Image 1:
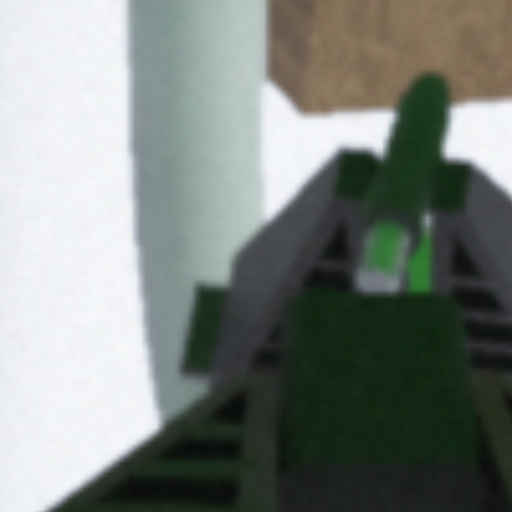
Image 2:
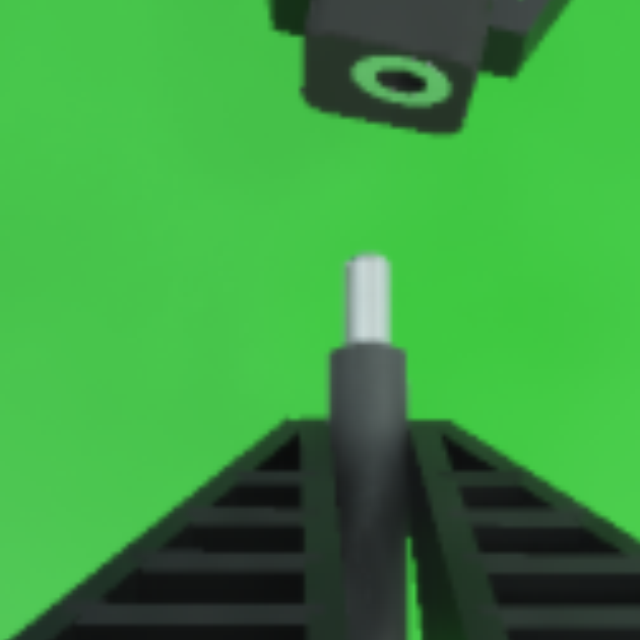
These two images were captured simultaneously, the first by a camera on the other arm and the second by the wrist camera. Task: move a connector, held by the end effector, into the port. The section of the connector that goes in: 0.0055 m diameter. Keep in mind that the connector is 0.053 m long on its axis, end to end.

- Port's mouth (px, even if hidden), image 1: (381, 384)
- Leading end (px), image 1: (376, 282)
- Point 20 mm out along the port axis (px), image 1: (374, 285)
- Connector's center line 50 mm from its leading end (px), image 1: (428, 97)
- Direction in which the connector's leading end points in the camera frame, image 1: [-0.19, 0.63, -0.75]
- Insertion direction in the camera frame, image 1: [0.00, 0.64, -0.77]
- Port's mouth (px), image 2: (401, 80)
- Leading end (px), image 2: (367, 259)
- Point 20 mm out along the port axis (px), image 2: (367, 242)
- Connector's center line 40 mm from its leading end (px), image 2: (368, 614)
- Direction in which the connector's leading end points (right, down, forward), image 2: [0.01, -0.98, 0.17]
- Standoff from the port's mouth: 22.4 mm
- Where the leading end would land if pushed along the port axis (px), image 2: (405, 77)
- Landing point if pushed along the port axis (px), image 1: (384, 391)
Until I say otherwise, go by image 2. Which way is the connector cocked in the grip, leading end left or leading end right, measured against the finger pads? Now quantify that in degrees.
0.0°
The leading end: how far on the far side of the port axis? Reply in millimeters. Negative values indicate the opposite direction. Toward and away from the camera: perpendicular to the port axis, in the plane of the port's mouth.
-1.2
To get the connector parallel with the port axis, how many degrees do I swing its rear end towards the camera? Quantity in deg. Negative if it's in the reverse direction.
+0.4
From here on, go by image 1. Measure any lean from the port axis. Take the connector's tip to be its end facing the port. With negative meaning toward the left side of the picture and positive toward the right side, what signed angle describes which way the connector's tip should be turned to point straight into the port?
+11.4°
